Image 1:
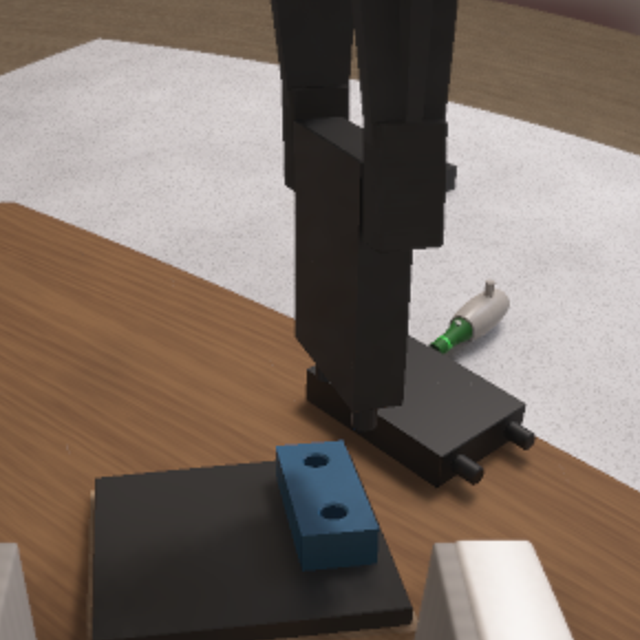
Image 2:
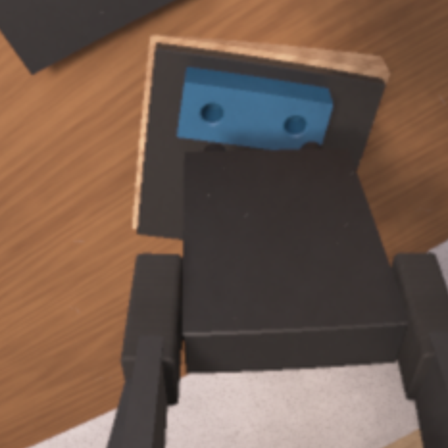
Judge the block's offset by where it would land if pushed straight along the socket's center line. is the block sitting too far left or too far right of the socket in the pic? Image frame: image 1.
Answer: too far right
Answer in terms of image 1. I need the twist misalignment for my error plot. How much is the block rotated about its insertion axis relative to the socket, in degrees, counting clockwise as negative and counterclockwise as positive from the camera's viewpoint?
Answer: 9°
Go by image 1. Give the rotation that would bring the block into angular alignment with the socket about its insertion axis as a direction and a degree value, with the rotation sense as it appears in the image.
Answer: clockwise 9 deg
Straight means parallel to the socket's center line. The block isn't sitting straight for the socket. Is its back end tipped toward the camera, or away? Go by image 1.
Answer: Toward
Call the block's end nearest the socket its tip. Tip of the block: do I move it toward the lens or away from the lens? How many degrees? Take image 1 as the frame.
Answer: Toward the lens, 2°
